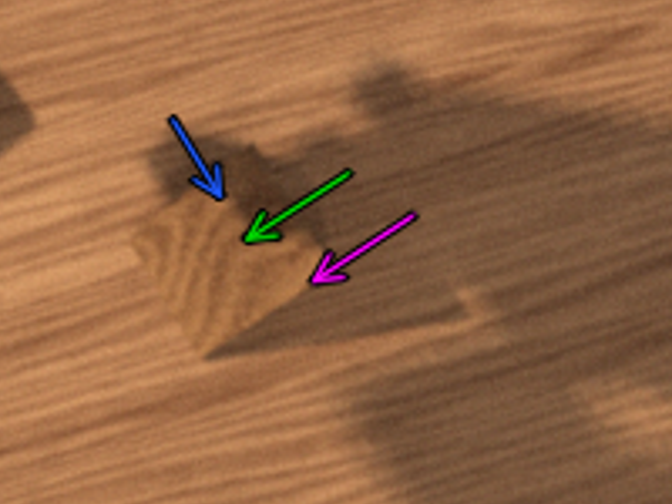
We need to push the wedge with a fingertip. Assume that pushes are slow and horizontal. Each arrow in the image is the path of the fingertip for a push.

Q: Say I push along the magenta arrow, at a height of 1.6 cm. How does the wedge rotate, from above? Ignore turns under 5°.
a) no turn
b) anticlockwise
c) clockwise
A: c
